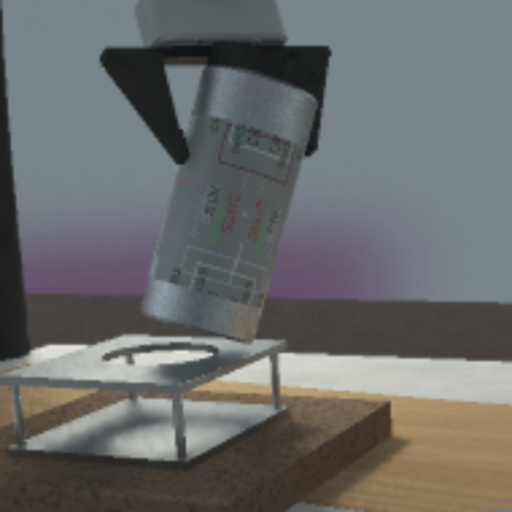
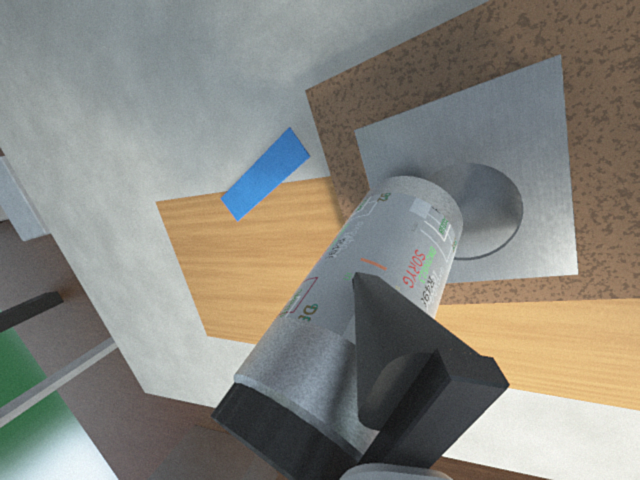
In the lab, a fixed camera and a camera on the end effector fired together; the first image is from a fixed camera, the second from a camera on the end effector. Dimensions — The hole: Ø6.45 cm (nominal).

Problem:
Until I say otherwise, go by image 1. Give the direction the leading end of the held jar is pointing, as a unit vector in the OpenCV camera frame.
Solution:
[-0.27, 0.96, 0.10]

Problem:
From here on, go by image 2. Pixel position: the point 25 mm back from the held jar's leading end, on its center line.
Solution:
[396, 243]

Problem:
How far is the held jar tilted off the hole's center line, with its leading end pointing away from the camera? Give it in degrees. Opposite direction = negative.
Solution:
-20

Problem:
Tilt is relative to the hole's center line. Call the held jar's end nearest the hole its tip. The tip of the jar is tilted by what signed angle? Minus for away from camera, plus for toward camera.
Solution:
+20°

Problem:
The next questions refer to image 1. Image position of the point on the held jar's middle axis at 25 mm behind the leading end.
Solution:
[208, 283]

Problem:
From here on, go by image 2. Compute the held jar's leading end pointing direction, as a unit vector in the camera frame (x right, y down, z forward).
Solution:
[0.50, -0.63, 0.60]

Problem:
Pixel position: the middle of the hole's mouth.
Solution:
[461, 214]

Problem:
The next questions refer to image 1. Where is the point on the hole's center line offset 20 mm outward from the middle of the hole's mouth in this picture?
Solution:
[157, 317]

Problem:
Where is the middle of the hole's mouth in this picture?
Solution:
[160, 353]

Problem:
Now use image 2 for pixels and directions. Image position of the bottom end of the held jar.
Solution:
[409, 218]

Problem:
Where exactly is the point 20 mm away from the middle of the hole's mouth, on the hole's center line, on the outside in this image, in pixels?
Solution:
[461, 225]

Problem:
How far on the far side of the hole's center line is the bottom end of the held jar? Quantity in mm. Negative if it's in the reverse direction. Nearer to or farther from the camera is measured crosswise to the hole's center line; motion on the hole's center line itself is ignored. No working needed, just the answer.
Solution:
3.1

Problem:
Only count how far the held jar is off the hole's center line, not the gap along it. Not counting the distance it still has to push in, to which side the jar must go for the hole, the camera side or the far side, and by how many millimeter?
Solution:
To the camera side, 3.1 mm.

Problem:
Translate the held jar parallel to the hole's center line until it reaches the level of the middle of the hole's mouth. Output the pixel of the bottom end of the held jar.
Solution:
[412, 211]

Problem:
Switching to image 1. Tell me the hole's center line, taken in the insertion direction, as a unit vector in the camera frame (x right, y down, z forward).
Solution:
[0.04, 0.96, 0.27]

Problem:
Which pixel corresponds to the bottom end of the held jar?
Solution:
[196, 329]

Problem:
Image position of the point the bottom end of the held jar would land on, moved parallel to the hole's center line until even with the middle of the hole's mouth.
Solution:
[198, 358]

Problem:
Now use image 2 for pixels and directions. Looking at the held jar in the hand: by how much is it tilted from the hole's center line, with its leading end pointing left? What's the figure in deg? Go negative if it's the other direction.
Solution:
-6

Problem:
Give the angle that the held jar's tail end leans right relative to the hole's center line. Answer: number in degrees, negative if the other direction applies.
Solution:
-6

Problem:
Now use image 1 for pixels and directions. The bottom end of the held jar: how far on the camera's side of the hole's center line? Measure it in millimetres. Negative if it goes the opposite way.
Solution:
22.1

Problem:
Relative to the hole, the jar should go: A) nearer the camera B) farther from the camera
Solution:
B
